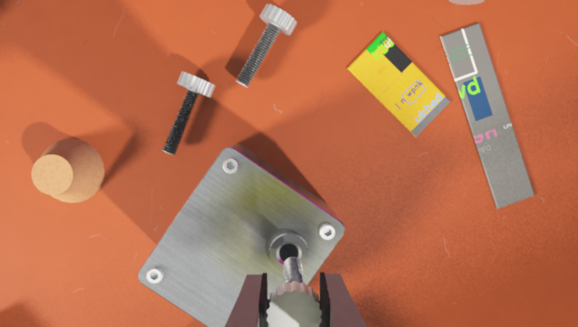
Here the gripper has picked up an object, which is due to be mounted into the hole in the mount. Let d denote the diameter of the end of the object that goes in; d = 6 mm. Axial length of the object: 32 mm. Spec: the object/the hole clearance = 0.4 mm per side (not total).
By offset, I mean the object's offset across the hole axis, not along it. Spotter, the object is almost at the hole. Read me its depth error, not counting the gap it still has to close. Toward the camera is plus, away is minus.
-1 mm
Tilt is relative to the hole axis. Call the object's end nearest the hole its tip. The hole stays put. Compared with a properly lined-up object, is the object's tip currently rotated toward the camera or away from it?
The tip is rotated 6.6° toward the camera.
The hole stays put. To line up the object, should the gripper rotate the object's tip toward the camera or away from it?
Rotate the tip 6.6° away from the camera.
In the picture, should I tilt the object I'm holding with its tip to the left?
Yes
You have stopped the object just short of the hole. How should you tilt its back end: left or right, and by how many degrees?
Right, 3.0°
